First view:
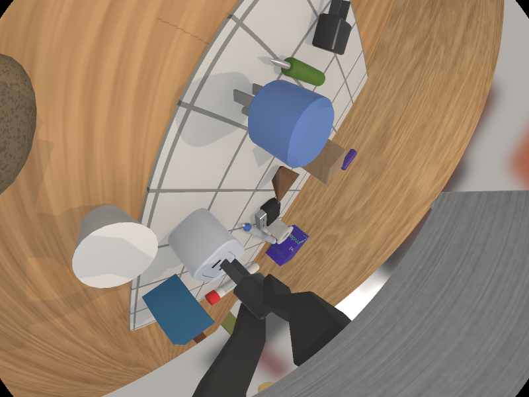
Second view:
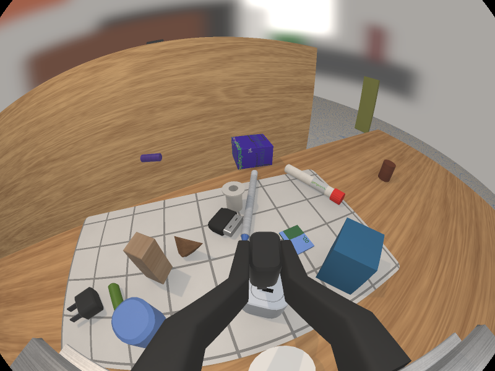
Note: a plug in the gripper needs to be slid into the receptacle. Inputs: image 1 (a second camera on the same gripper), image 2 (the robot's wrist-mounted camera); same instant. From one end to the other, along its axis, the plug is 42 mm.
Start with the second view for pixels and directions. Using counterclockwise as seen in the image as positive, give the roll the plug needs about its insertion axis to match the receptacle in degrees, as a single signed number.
-15
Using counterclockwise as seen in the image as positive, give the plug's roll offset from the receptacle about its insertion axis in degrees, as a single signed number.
15
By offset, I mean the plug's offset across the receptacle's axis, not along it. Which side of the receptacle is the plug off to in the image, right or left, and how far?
Left, 5.8 mm
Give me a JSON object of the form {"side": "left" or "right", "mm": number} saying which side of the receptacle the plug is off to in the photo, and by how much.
{"side": "left", "mm": 5.8}
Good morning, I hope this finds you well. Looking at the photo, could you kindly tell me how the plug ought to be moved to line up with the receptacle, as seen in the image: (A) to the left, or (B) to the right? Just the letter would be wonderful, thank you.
B
